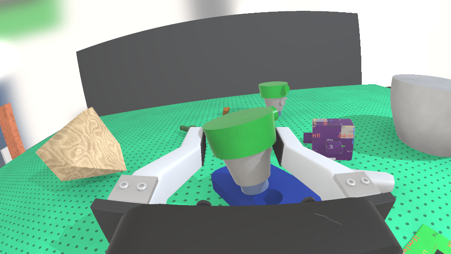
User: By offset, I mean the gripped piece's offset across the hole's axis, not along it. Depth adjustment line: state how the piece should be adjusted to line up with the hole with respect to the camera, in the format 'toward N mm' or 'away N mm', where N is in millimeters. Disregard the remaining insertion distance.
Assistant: toward 9.1 mm
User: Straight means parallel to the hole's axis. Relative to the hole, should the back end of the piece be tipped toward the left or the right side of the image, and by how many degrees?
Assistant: Toward the right side, 9 degrees
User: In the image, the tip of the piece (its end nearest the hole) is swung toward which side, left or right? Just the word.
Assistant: right
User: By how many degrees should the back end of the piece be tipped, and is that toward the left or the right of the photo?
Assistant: 9°, toward the right.
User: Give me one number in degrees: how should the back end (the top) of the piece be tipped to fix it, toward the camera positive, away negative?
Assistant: +5°
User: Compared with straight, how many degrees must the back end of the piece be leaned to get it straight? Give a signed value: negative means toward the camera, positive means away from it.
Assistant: -5°
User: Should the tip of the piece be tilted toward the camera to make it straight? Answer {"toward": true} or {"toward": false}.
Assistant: {"toward": false}
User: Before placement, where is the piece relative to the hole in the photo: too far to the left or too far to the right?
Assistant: It's too far to the left.
